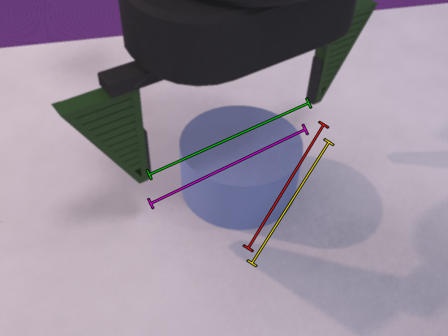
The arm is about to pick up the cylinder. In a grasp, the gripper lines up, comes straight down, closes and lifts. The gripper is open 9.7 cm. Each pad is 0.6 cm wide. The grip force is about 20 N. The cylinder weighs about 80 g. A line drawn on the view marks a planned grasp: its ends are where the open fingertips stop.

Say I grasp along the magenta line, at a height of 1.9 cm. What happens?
It's held firmly, and lifts cleanly.
